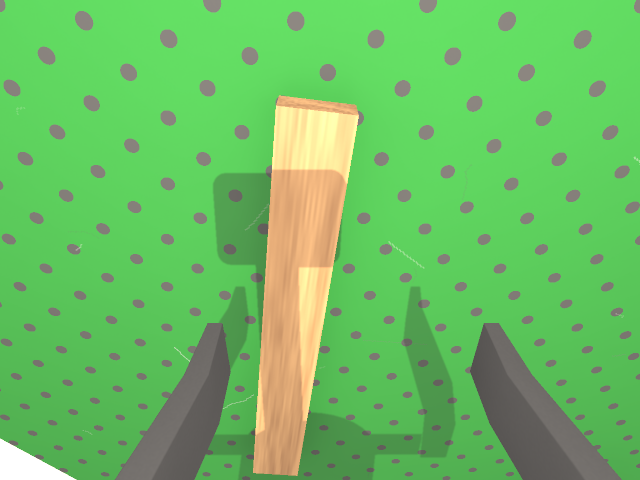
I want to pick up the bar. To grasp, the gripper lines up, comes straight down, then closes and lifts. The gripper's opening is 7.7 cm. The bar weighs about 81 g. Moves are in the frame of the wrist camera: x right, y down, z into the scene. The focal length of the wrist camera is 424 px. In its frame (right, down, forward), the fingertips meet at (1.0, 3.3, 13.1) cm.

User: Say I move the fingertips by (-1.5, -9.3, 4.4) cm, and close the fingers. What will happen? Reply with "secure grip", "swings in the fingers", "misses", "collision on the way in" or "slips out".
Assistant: secure grip

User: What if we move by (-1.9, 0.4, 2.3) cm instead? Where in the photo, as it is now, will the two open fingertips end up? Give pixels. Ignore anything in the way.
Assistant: (187, 343) and (400, 343)

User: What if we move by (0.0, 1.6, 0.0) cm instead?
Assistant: (226, 401) and (476, 401)

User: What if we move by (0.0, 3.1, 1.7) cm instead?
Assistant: (237, 425) and (458, 424)

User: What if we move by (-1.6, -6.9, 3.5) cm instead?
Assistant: (205, 148) and (402, 148)

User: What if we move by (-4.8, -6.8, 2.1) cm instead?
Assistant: (105, 143) and (321, 143)

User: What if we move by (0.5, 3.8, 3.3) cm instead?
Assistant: (259, 426) and (458, 426)

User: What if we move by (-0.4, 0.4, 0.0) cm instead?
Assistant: (213, 362) and (463, 362)
